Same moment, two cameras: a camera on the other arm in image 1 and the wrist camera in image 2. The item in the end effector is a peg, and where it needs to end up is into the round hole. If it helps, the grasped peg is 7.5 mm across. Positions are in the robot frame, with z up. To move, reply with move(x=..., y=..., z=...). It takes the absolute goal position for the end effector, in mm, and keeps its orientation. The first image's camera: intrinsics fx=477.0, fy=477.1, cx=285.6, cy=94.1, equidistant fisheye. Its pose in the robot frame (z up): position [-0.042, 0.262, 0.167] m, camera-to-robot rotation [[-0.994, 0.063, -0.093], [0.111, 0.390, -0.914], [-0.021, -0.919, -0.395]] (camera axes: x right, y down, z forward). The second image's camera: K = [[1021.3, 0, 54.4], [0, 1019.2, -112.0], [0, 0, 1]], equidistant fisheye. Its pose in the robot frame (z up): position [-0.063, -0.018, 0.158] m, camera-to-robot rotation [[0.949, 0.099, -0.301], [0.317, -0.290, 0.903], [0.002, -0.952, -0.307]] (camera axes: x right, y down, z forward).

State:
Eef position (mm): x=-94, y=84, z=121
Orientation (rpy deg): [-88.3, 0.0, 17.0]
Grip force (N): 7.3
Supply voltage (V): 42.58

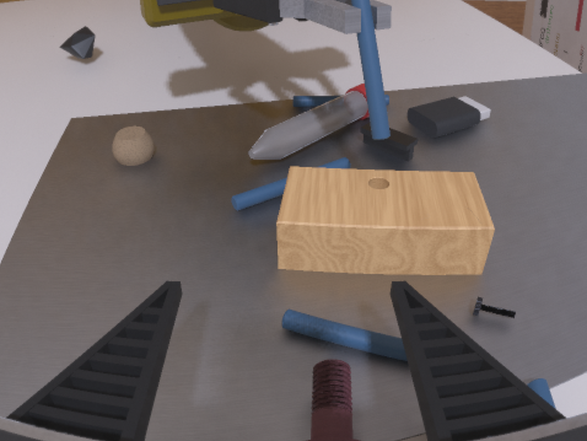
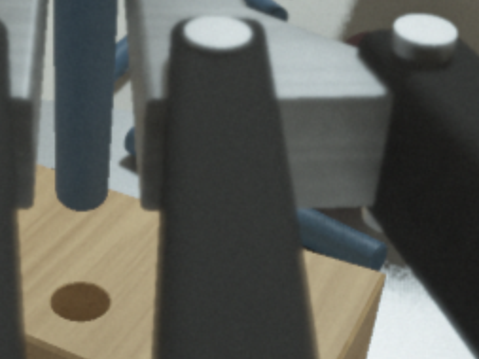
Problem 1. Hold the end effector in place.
move(x=-94, y=84, z=121)
